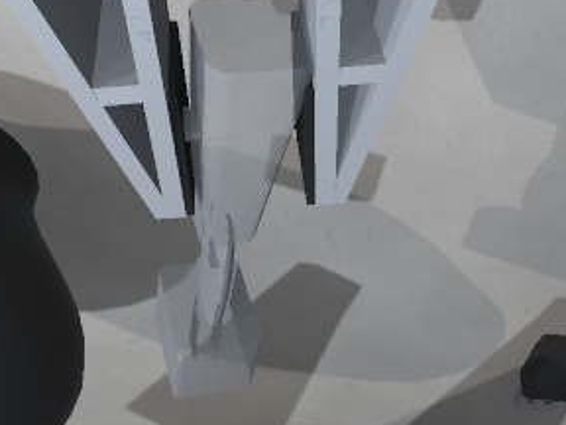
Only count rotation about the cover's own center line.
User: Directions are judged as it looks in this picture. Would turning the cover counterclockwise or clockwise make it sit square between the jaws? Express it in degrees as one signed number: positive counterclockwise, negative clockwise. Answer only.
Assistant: -11
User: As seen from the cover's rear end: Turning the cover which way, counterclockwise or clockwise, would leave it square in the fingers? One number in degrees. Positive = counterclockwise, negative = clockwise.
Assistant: -11
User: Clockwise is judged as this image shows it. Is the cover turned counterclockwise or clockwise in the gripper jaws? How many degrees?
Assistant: Counterclockwise, 11 deg
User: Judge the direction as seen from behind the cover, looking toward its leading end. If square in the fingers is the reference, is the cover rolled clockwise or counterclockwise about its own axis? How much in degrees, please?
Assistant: Counterclockwise, 11 deg
